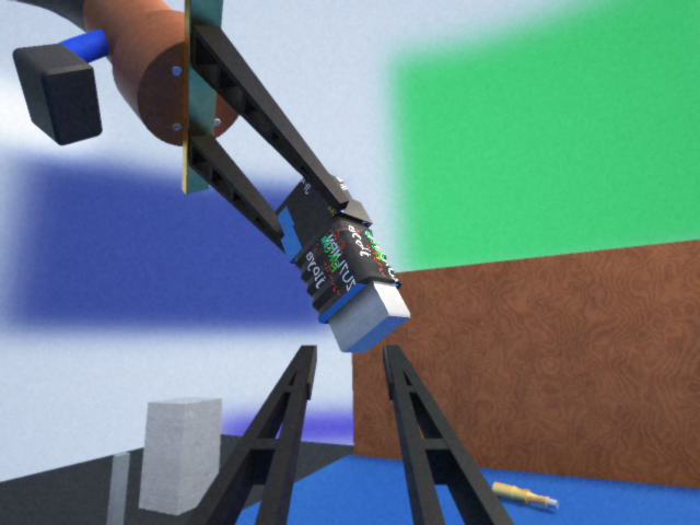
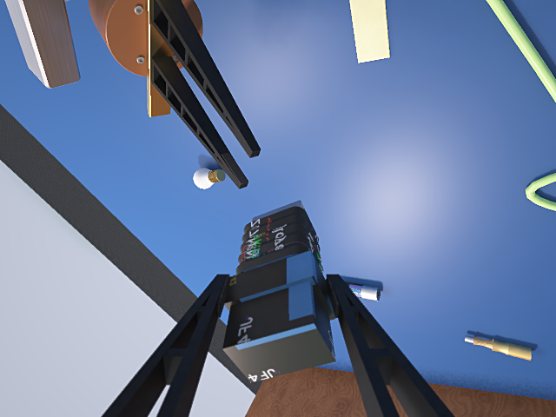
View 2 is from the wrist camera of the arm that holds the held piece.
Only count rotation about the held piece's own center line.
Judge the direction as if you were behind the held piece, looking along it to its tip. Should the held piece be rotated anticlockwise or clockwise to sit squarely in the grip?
Clockwise

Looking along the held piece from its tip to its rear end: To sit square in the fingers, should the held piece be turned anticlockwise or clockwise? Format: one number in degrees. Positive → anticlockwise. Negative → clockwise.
+24
